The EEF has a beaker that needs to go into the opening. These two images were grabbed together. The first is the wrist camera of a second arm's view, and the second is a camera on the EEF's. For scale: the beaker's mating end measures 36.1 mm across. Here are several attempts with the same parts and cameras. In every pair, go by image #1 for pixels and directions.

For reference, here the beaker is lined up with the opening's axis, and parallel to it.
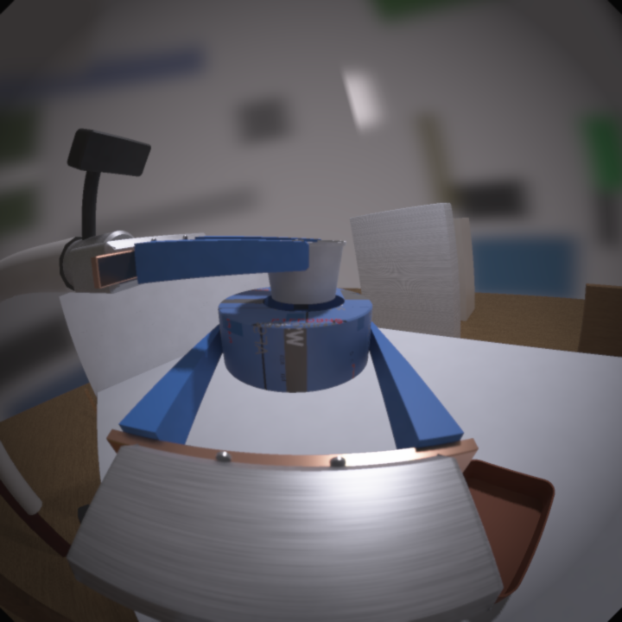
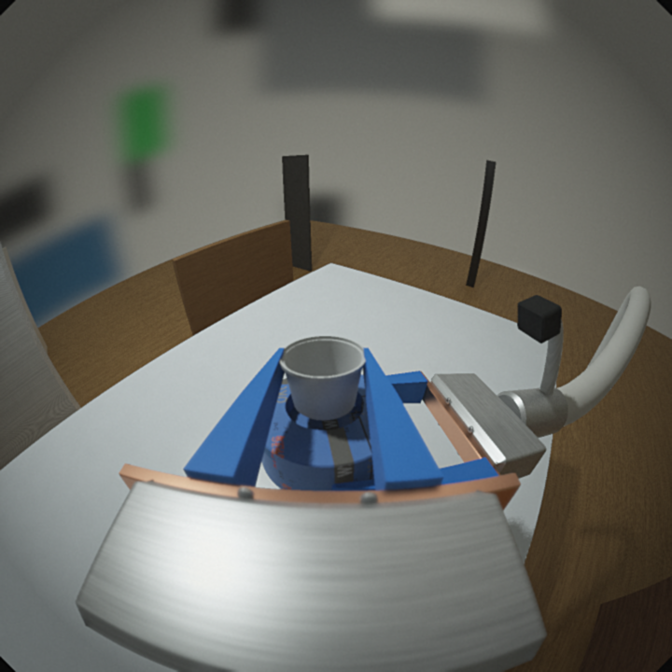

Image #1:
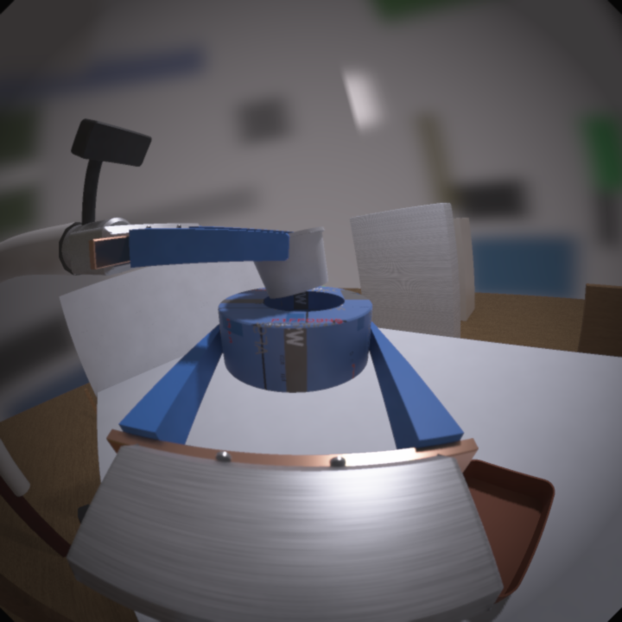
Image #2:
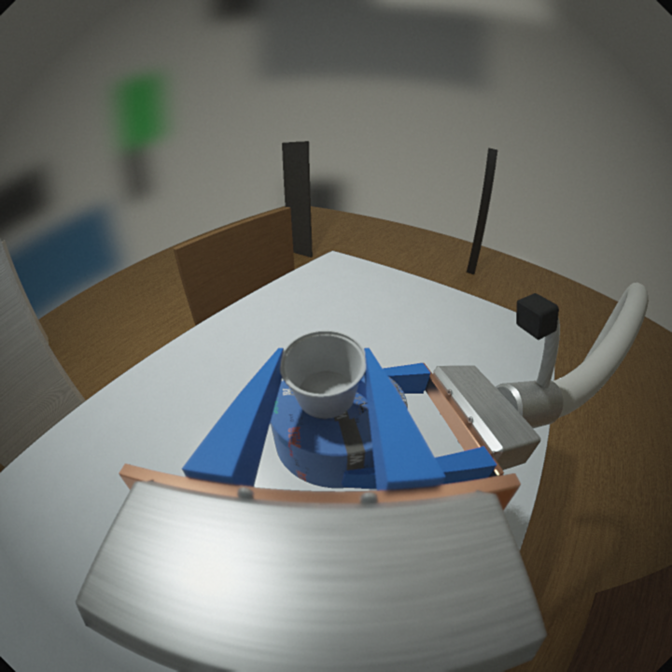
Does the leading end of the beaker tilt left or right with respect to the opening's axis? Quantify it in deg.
15.2° right

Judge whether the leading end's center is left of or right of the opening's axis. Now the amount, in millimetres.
2.7 mm left

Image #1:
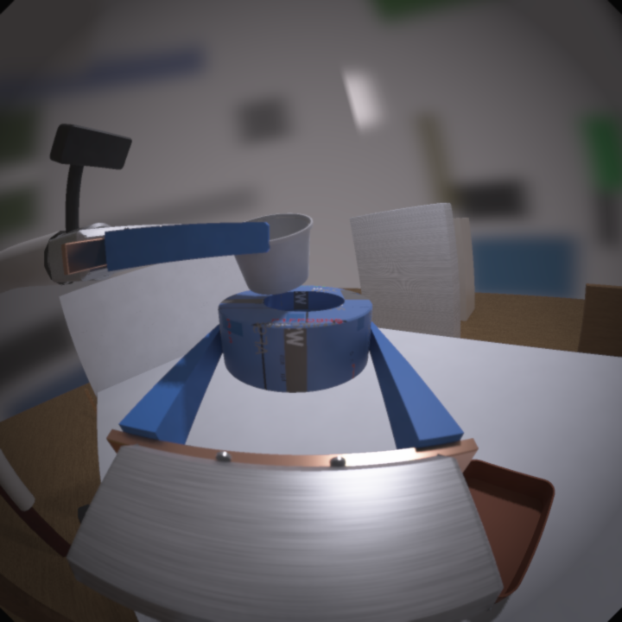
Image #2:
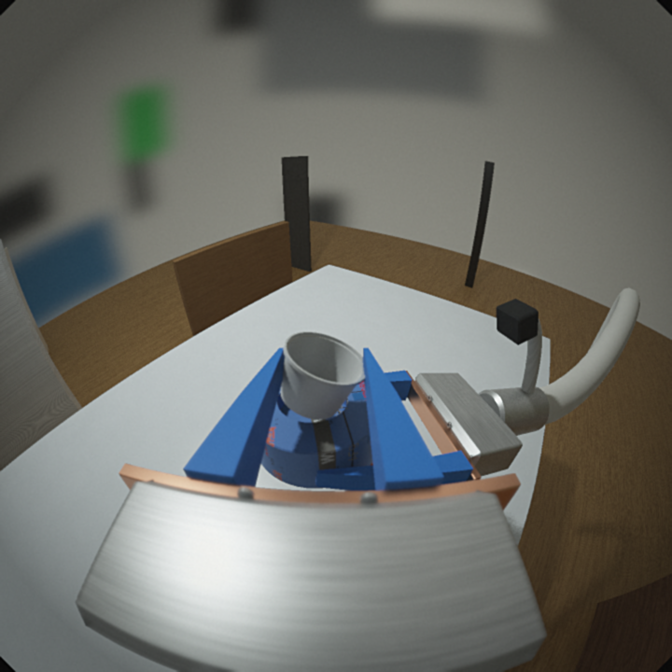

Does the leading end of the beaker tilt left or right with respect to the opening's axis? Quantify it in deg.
7.6° right

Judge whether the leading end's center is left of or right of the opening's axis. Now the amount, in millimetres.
14.7 mm left

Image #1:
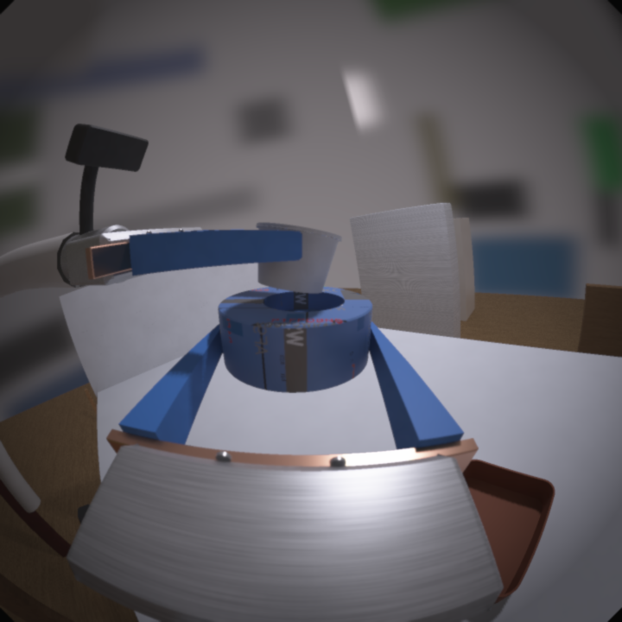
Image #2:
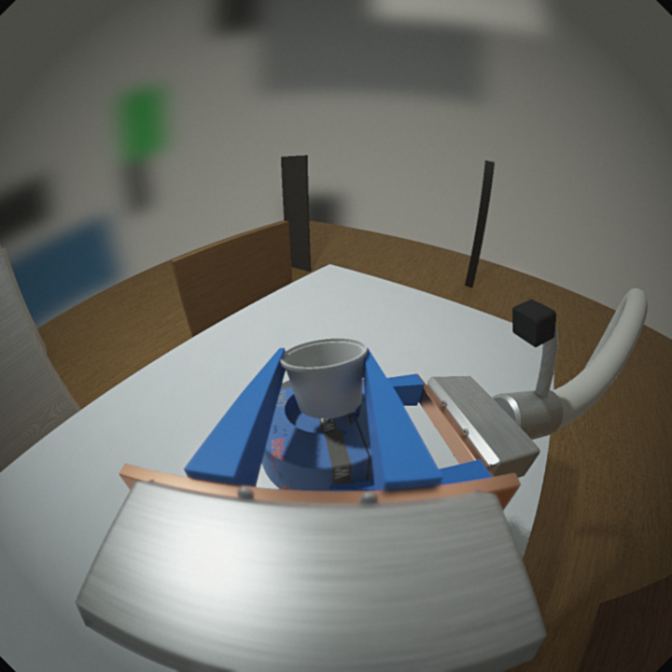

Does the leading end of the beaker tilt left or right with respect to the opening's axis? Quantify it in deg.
10.0° left

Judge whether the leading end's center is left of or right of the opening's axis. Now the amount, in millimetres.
7.5 mm left
